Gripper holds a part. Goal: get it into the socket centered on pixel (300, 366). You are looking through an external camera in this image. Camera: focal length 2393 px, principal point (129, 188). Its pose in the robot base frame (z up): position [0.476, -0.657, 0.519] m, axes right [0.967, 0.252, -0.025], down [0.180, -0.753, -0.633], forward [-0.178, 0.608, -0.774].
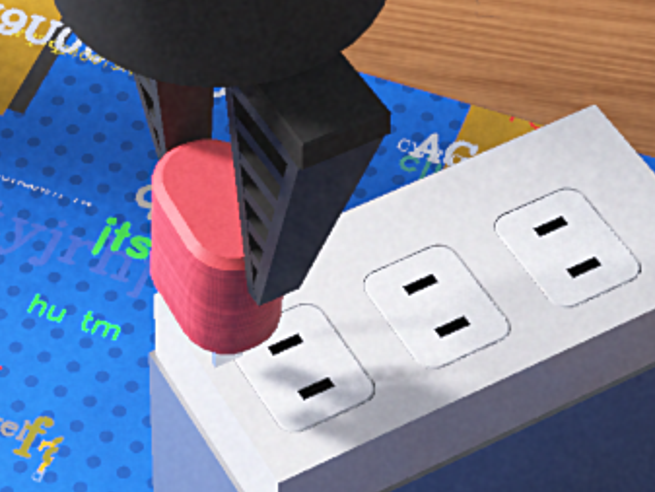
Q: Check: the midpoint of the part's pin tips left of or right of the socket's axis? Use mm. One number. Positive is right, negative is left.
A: -18.4
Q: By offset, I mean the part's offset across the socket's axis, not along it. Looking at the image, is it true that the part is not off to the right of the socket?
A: Yes
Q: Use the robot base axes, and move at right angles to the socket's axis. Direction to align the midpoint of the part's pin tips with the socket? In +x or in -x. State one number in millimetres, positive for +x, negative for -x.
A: 17.8
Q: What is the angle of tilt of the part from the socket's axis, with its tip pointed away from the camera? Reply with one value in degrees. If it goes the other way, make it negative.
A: 4
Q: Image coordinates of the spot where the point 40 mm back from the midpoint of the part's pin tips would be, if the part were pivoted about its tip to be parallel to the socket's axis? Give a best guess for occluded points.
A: (212, 214)
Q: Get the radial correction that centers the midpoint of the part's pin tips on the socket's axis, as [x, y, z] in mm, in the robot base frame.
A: [17.8, 4.9, 0.0]
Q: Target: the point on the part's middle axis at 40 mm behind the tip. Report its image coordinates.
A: (219, 225)
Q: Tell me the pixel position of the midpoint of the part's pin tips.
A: (212, 336)
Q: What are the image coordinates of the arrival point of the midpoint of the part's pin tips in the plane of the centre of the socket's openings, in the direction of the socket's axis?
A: (212, 368)
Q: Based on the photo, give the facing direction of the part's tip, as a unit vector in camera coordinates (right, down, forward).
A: [-0.01, 0.58, 0.82]
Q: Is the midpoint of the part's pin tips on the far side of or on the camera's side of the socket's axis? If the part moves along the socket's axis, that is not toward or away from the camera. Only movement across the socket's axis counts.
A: camera's side
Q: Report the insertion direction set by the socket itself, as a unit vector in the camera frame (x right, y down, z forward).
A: [0.02, 0.63, 0.77]
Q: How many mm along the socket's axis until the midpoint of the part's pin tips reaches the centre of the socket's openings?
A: 11.5 mm
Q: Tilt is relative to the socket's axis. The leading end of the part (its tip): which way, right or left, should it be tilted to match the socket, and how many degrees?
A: Right, 2°
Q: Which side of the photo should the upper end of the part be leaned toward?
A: The left.
